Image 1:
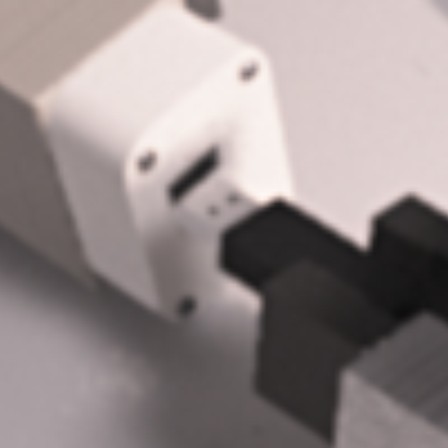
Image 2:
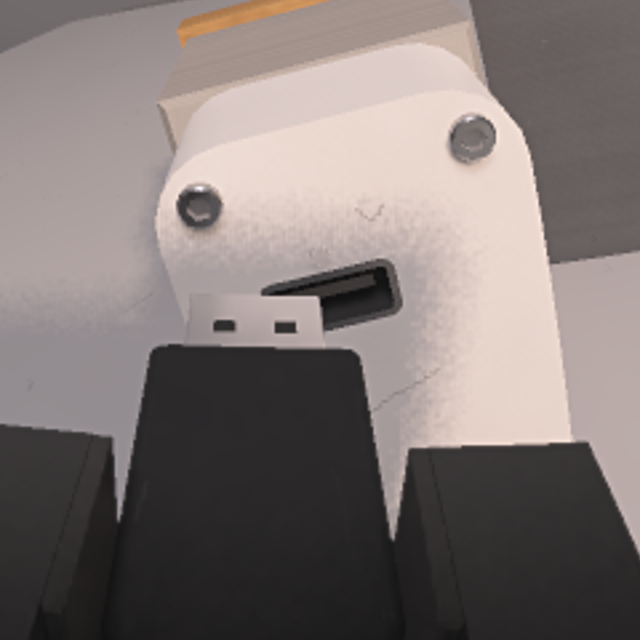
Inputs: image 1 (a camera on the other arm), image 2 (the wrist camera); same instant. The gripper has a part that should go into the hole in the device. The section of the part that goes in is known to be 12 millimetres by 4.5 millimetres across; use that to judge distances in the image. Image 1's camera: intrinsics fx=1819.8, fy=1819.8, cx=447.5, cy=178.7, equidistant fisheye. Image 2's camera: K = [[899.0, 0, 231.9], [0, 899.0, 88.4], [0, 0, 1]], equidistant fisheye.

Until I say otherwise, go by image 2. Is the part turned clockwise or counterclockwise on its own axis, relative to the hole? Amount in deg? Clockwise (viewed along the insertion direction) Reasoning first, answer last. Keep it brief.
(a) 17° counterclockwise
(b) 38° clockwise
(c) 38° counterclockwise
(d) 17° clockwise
Across its tip, its midline runs from (190, 312) to (318, 315)
Matched to the hole, that would run from (193, 327) to (316, 299)
So it's rolled about 17° clockwise
So: d
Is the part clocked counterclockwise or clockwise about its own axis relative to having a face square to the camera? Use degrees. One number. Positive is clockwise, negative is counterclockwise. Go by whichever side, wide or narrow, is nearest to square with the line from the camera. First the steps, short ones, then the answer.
Across its tip, its midline runs from (190, 312) to (318, 315)
Square to the camera, that would run from (190, 313) to (318, 313)
So it's rolled about 1° clockwise
So: 1
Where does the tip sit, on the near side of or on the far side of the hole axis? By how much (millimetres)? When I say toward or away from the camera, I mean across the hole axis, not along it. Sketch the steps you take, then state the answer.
Image 2: tip at (254, 314), hole at (331, 300)
Image 1: tip at (199, 199), hole at (194, 175)
Let g be the gap along the axis, d the offset away from image 2's camera, and s the offset to the right in image 2
s ≈ -7.6 mm
In image 2 it looks 0.6 mm out along the axis: 0.48 g + 0.88 d + 0.07 s = 0.6
In image 1 it looks 3.2 mm out along the axis: 0.83 g + 0.41 d + 0.37 s = 3.2
Solving: g = 9.0 mm, d = -3.6 mm
So: 3.6 mm to the near side
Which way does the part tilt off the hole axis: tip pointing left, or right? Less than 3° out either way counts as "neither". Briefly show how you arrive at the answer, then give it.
Tip at (254, 314)
30 mm back along its center line: (253, 548)
If it were straight, that would be at (239, 532)
The difference has a component of 12.8 px right
At about 15.28 px/mm, that's 12.8 / 15.28 = 0.8 mm
Its tail end leans asin(0.8 / 30) = 2° that way, so its tip points left
So: neither
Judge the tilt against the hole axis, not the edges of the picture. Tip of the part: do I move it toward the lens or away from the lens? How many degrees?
Away from the lens, 3°
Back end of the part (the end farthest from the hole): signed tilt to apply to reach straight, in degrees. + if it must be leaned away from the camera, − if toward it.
-3°
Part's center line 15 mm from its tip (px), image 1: (259, 238)
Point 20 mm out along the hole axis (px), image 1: (270, 222)
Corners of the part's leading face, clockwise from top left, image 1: (177, 203), (222, 176), (220, 195), (176, 223)
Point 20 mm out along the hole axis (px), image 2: (341, 411)
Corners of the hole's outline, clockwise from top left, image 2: (265, 293), (385, 264), (396, 307), (278, 335)
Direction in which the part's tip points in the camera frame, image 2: [0.02, -0.30, 0.95]
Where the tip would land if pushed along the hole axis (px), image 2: (257, 272)
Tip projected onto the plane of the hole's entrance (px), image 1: (165, 178)
